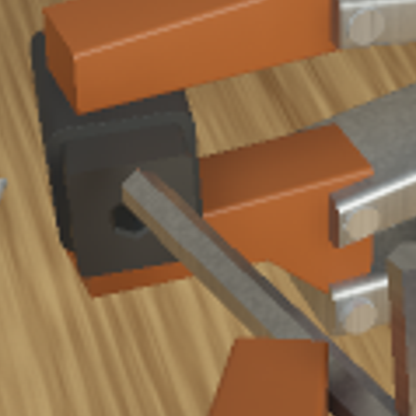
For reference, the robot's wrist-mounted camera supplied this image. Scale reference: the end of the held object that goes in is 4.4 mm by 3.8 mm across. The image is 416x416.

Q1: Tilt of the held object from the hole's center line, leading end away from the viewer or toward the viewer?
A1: Away
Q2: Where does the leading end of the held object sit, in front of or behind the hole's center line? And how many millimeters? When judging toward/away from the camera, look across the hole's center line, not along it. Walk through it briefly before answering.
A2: Leading end at (138, 187), hole at (134, 217)
Gap along the axis ≈ 7.8 mm
Pushed straight in, it lands at (128, 144)
Its miss has a component of 72.5 px toward the viewer
Scale that way ≈ 7.44 px/mm
Offset = 72.5 / 7.44 = 9.7 mm
Final answer: In front, 9.7 mm
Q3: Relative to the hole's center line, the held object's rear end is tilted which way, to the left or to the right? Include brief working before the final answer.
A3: Leading end at (138, 187)
30 mm back along its center line: (275, 321)
If it were straight, that would be at (186, 386)
The difference has a component of 101.3 px to the right
At about 11.26 px/mm, that's 101.3 / 11.26 = 9.0 mm
Its rear end leans asin(9.0 / 30) = 17° that way, so its leading end points to the left
Final answer: Right
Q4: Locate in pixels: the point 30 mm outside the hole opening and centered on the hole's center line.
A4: (178, 407)
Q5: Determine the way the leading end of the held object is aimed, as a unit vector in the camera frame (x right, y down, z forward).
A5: [-0.49, -0.30, 0.82]
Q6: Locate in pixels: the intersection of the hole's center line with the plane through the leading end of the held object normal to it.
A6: (145, 262)
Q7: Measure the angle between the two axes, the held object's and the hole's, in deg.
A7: 19 degrees
